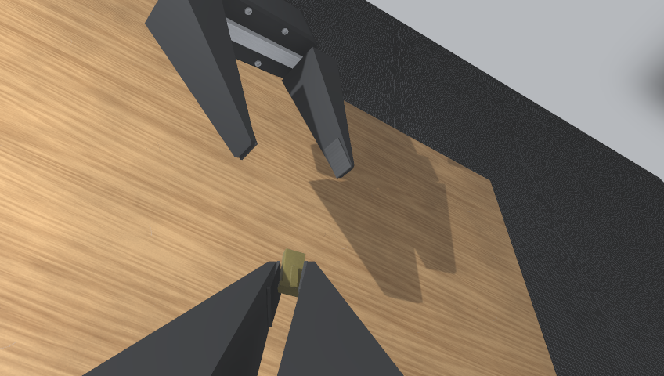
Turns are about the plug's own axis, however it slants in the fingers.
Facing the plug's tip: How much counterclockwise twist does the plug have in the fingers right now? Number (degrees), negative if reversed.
24

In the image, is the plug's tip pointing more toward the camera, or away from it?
away

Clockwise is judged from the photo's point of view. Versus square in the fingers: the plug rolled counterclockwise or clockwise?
clockwise
